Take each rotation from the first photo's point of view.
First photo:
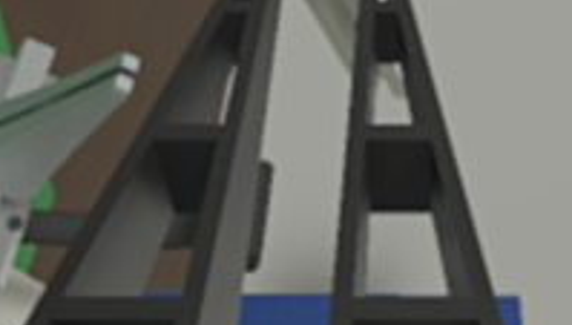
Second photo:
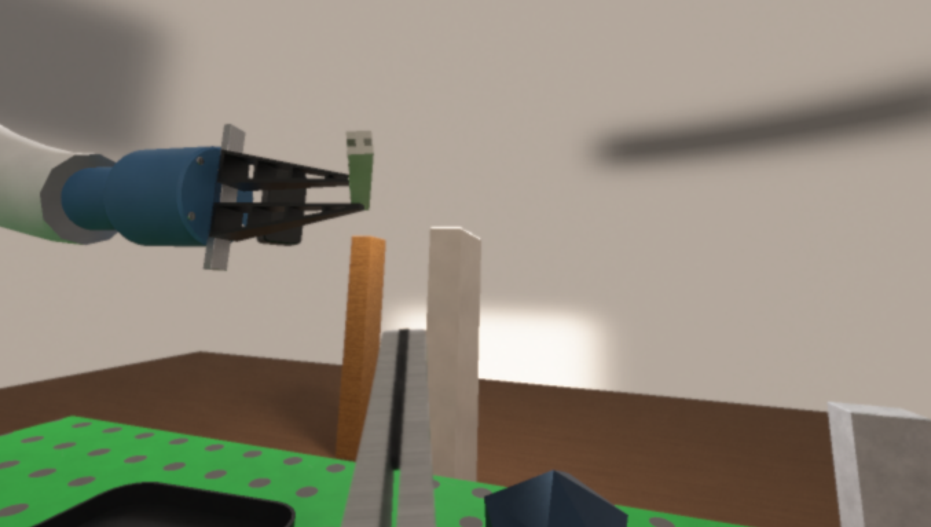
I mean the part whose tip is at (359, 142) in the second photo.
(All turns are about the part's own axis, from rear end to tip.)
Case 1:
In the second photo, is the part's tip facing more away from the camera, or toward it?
toward

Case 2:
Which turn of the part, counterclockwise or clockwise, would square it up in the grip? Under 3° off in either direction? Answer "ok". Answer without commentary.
counterclockwise
